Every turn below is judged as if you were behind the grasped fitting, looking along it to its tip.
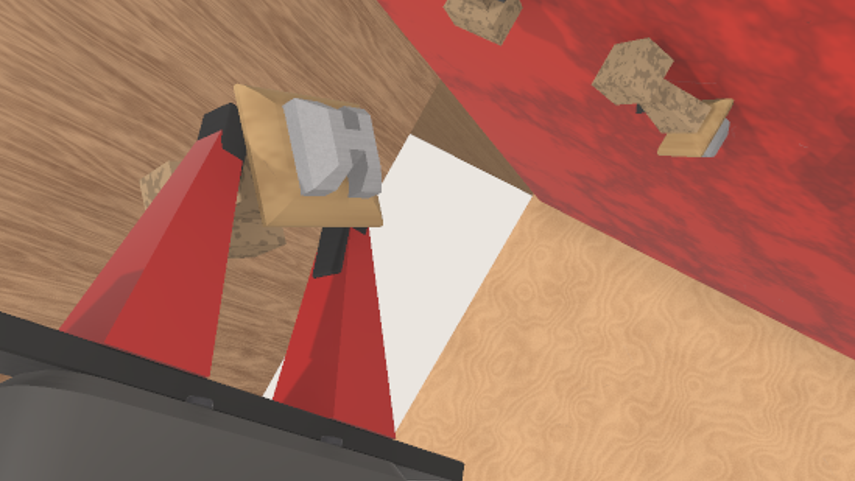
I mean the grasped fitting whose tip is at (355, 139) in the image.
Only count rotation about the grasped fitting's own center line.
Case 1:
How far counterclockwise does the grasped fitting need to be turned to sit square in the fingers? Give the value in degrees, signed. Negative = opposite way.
25
